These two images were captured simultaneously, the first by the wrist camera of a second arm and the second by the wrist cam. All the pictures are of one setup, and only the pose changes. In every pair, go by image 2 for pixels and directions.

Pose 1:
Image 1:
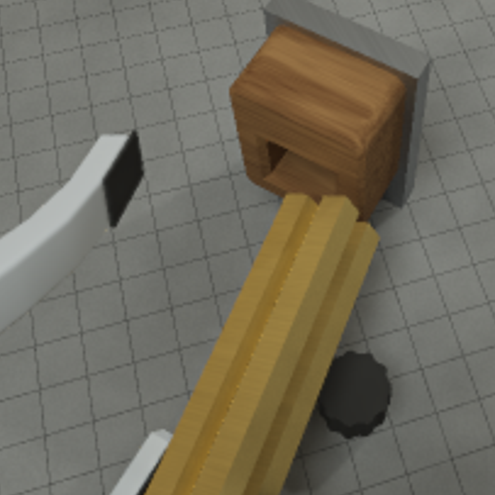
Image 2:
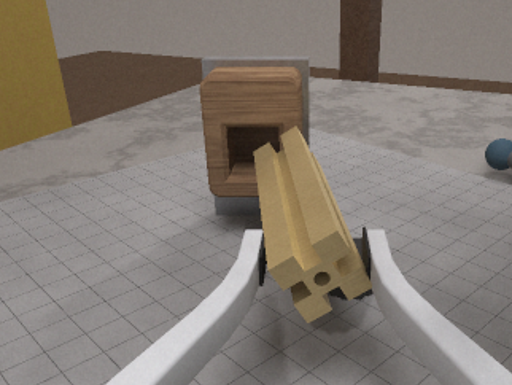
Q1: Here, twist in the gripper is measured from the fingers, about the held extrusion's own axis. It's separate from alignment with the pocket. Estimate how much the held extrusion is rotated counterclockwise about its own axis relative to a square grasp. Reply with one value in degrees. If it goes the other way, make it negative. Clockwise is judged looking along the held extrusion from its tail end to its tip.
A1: 29.6
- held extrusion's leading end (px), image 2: x=287, y=158
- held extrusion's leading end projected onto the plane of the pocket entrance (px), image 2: x=288, y=154
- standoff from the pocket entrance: 6 mm

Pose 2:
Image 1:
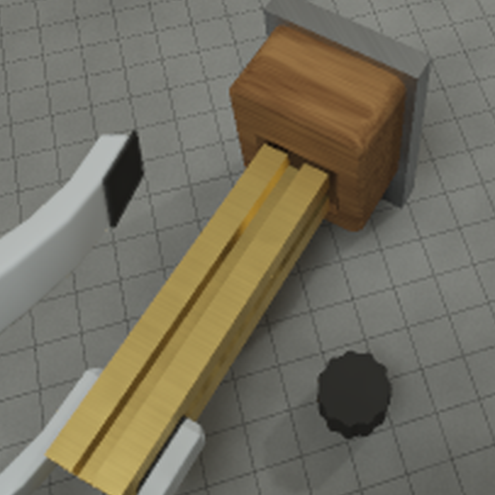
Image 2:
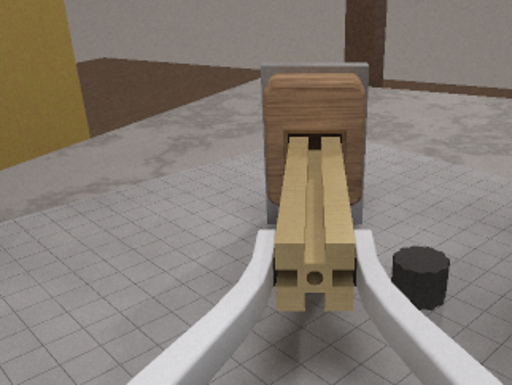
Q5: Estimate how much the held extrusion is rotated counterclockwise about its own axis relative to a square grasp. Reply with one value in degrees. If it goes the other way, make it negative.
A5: 0.0
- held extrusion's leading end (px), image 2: x=314, y=160
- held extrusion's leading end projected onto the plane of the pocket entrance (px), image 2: x=314, y=160
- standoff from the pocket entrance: 0 mm

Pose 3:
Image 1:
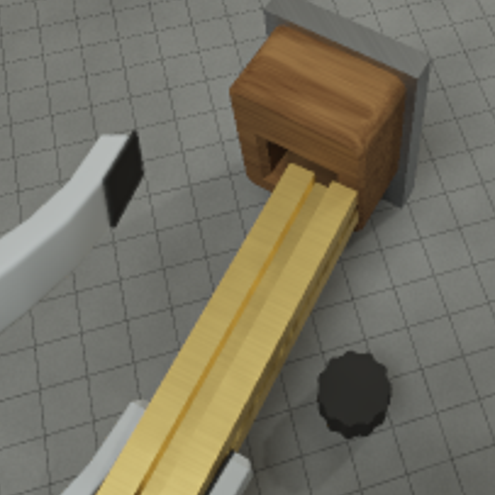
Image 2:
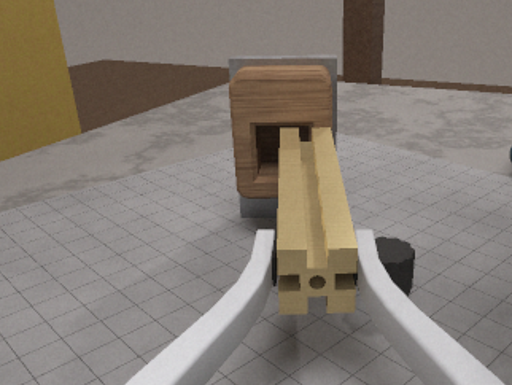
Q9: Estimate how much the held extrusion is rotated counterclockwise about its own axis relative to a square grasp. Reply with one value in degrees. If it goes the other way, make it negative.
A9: -0.1
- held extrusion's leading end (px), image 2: x=305, y=151
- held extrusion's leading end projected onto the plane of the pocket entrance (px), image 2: x=305, y=150
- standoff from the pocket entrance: 1 mm

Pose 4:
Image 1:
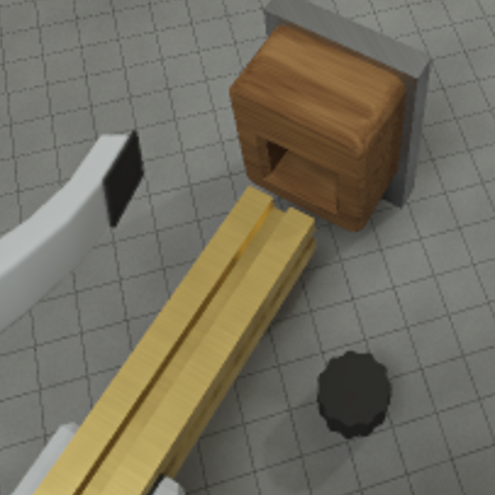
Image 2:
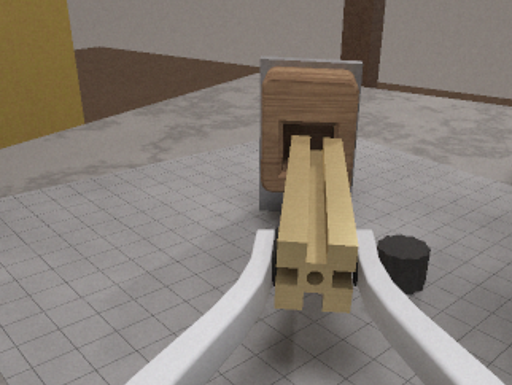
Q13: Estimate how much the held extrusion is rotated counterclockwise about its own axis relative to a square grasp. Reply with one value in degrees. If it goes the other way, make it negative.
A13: -4.4
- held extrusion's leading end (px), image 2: x=315, y=160
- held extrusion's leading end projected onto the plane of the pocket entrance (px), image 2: x=315, y=150
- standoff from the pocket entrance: 13 mm

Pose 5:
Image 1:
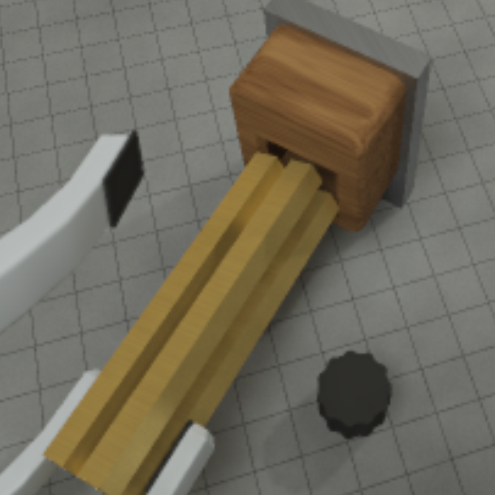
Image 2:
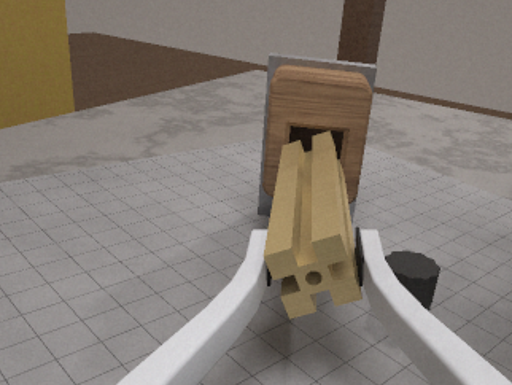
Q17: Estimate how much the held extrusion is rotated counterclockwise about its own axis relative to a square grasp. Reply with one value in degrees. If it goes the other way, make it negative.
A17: 18.1
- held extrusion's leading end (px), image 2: x=313, y=160
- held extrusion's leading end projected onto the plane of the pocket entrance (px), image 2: x=313, y=160
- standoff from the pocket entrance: 0 mm

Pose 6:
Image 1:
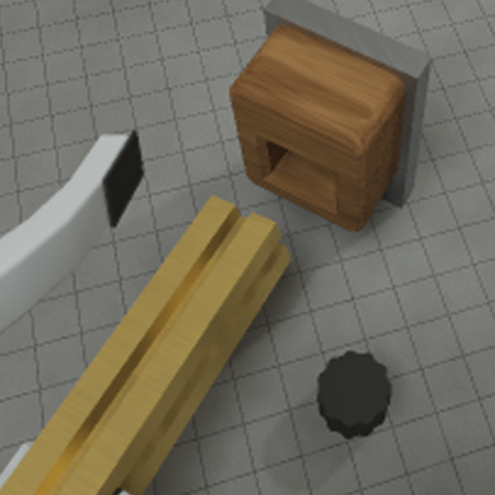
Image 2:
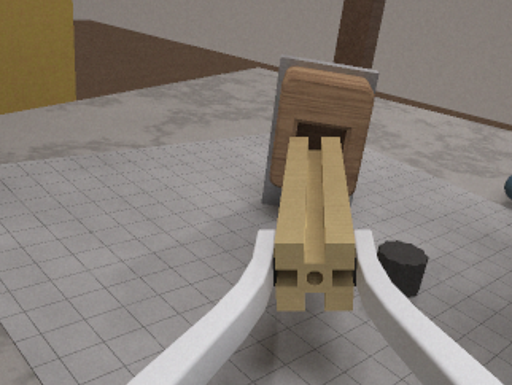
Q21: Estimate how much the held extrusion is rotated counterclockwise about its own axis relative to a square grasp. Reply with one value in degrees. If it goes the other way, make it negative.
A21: 0.0
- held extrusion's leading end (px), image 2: x=314, y=160
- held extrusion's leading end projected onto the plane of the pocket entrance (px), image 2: x=314, y=145
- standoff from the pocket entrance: 20 mm
